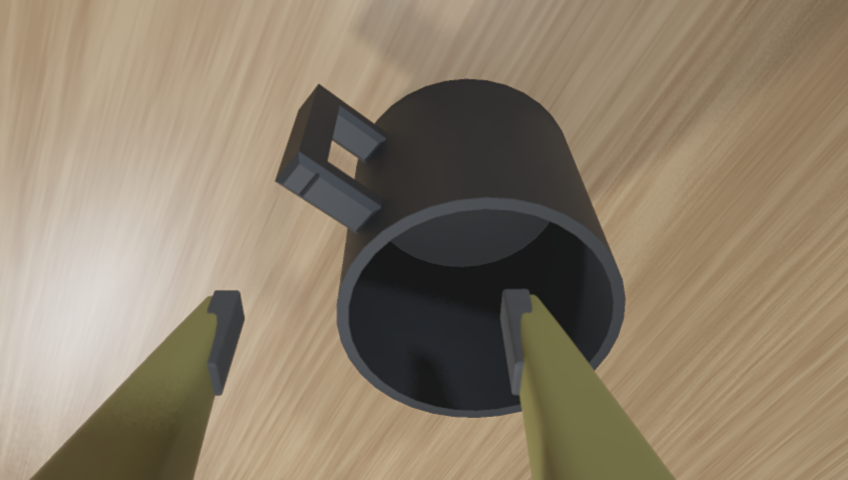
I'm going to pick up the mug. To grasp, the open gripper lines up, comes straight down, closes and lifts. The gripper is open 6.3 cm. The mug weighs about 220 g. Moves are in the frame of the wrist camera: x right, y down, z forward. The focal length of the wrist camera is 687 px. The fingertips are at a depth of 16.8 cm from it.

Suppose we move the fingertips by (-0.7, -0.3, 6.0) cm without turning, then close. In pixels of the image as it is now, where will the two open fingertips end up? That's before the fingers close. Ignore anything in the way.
(269, 279) and (458, 279)

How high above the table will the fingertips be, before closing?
5.4 cm

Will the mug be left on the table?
No.
